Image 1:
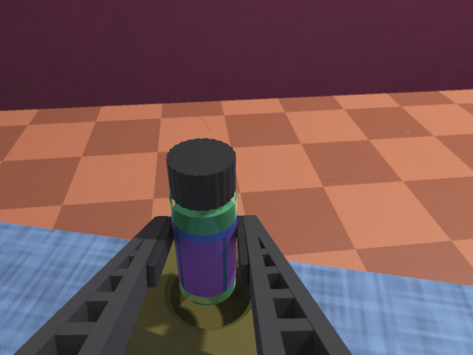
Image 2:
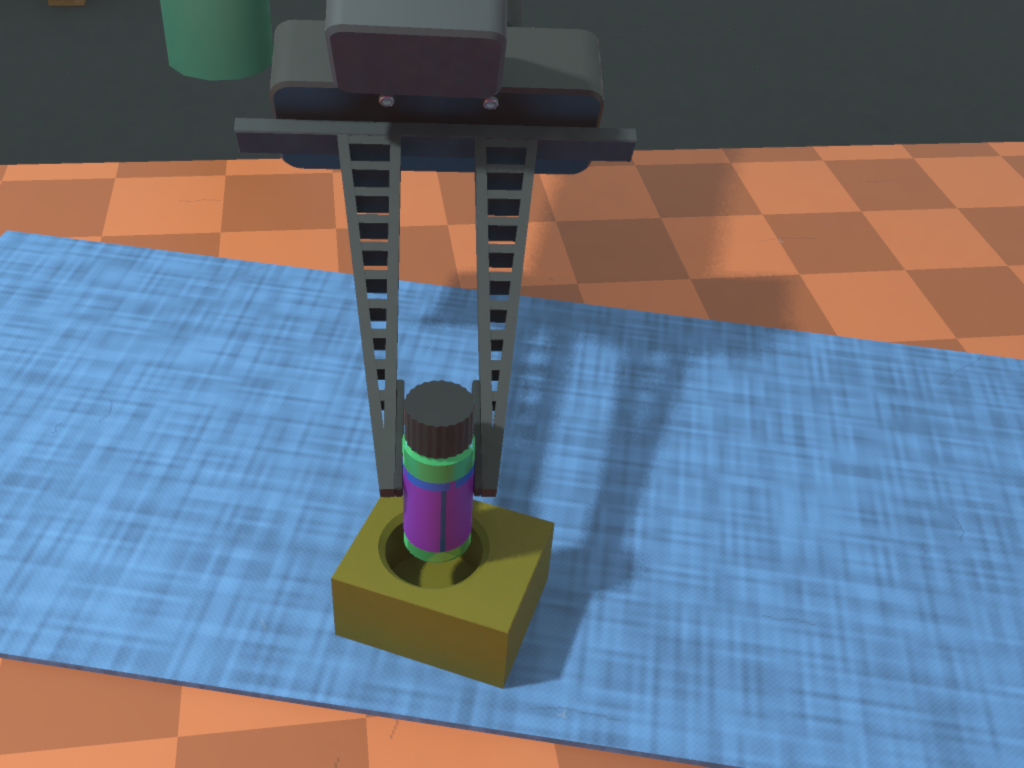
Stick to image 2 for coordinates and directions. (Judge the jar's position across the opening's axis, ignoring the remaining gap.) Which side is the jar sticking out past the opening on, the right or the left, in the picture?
right
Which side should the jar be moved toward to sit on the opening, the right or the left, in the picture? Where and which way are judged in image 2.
left
